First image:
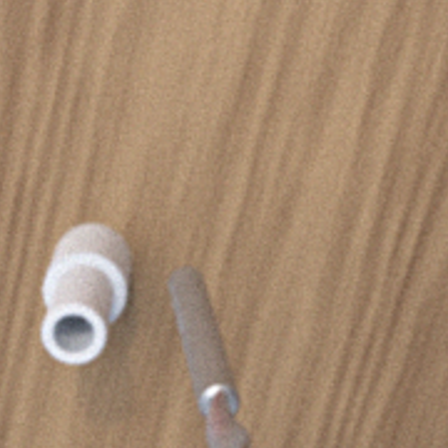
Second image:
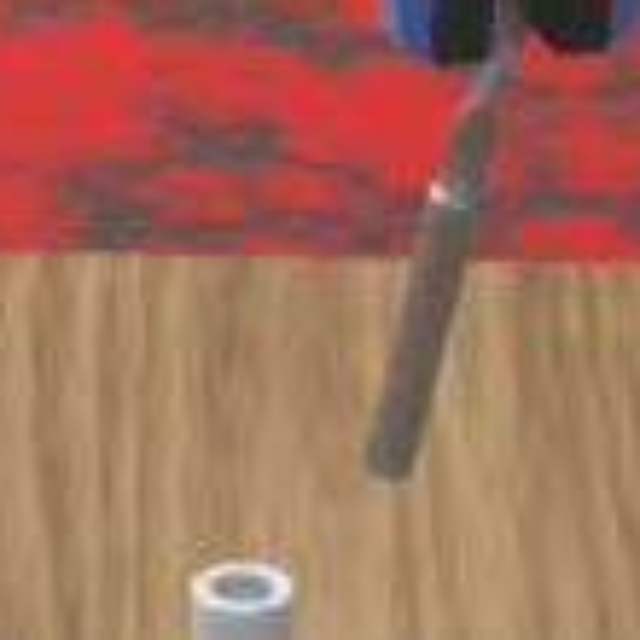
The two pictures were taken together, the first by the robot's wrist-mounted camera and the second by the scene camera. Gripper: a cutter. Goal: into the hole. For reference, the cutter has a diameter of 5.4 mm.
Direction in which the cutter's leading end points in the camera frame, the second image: [-0.22, 0.83, 0.52]
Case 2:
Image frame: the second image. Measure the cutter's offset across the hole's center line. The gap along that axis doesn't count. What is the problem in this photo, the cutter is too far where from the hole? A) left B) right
B
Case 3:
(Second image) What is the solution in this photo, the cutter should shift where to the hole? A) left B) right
A
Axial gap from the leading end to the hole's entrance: 5.7 mm
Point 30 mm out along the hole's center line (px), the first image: (52, 419)
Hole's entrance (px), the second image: (243, 585)
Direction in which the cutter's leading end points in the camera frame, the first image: [-0.11, -0.44, 0.89]
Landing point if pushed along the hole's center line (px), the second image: (384, 517)
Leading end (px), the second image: (386, 467)
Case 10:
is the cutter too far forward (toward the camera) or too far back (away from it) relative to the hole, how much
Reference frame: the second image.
too far back, 15.7 mm
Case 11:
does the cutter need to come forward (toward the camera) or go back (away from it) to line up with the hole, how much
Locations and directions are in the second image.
forward, 15.7 mm
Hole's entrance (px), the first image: (73, 335)
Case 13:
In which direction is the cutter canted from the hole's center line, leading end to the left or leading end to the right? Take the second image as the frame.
Left
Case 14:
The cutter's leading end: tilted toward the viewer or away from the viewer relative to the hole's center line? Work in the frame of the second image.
Away
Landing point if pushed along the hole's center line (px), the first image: (186, 268)
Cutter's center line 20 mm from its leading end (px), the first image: (205, 350)
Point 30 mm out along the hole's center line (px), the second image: (250, 311)
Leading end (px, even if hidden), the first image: (185, 280)
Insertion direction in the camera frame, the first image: [0.04, -0.29, 0.95]
